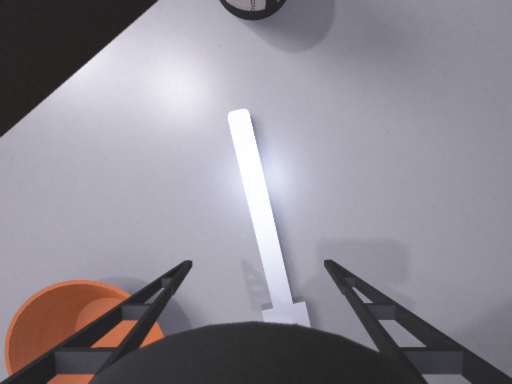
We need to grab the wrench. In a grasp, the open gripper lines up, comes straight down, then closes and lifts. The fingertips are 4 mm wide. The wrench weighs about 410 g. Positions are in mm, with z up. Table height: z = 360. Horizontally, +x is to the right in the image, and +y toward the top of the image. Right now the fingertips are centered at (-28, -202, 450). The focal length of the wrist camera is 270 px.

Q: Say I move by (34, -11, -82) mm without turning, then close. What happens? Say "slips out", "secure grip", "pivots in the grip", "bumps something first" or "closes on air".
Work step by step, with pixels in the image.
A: Open fingertips: (251, 242) and (339, 241)
Their height above the table: 8 mm
Way in: clear.
The fingers overlap it by 3 mm from their tips.
Width at the pads: 18 mm
Once gripped, the pads press on it about 10° from head-on.
Weight: about 410 g
Center of mass: (268, 243), 3 mm horizontally from the middle of where it's gripped
The pads can hold that.
Answer: secure grip
